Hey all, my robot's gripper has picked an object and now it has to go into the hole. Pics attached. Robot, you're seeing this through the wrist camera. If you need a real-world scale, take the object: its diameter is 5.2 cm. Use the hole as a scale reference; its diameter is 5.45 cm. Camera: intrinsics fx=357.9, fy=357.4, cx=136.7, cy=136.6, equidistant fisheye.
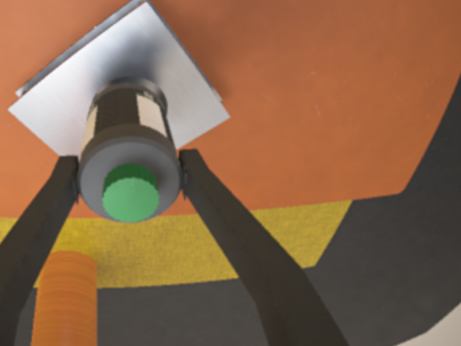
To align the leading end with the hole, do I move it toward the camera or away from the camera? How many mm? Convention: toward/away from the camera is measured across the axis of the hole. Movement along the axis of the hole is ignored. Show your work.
Leading end at (126, 118), hole at (129, 110)
Gap along the axis ≈ 12.1 mm
Pushed straight in, it lands at (126, 108)
Its miss has a component of 2.4 px toward the camera
Scale that way ≈ 1.2 px/mm
Offset = 2.4 / 1.2 = 2.0 mm
Answer: Away, 2.0 mm

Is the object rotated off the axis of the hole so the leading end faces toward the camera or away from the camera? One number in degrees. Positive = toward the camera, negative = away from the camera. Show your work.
If it were straight, the object would be seen about 34° from end-on
It's seen about 25° from end-on
Its tail end leans 34 - 25 = 9° toward the camera, so its leading end points away from the camera
Answer: -9

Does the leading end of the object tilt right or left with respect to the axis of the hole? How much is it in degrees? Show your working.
Leading end at (126, 118)
50 mm back along its center line: (128, 156)
If it were straight, that would be at (129, 167)
The difference has a component of 0.1 px left
At about 1.81 px/mm, that's 0.1 / 1.81 = 0.1 mm
Its tail end leans asin(0.1 / 50) = 0° that way
Answer: 0°

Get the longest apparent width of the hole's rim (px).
77 px

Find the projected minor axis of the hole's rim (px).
65 px

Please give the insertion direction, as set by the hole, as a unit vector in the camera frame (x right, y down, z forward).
[-0.06, -0.60, 0.80]

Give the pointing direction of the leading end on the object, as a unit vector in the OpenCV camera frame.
[-0.05, -0.47, 0.88]

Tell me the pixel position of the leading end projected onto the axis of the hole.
(130, 120)
